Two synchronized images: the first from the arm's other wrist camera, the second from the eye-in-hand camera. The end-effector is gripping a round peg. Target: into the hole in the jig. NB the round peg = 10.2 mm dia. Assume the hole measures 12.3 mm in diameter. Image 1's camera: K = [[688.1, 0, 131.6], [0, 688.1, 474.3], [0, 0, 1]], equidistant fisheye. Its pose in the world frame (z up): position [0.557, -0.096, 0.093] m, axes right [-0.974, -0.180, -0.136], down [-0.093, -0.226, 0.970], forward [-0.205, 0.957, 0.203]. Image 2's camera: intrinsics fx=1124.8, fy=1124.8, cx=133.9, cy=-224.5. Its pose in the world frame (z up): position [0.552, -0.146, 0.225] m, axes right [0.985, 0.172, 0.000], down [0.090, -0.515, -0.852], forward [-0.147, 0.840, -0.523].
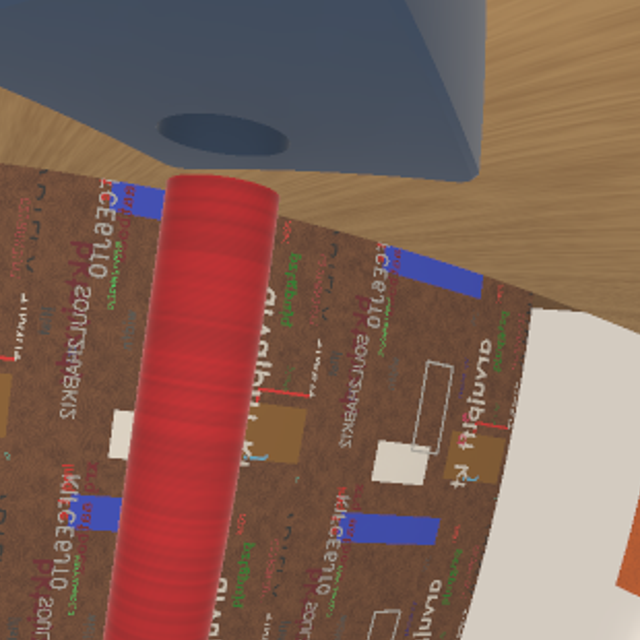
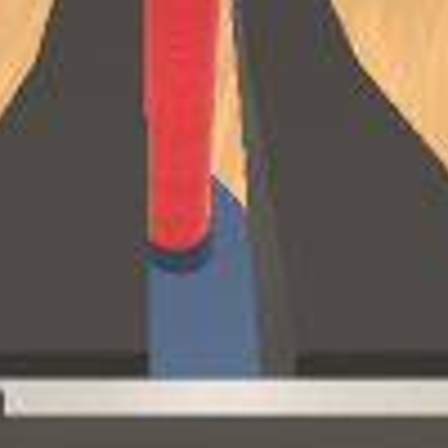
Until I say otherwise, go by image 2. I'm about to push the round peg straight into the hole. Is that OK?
Yes. It's lined up and straight, so slide it straight in.
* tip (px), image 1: [223, 189]
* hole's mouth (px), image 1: [223, 136]
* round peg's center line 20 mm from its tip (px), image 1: [192, 407]
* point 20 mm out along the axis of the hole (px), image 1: [193, 349]
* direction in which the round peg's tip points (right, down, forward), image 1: [0.14, -0.97, -0.20]
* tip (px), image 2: [175, 219]
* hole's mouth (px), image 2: [178, 238]
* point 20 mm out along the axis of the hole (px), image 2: [181, 150]
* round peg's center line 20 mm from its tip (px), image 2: [177, 128]
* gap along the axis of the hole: 5 mm
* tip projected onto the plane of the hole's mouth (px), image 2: [174, 240]
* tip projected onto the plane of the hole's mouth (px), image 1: [230, 136]
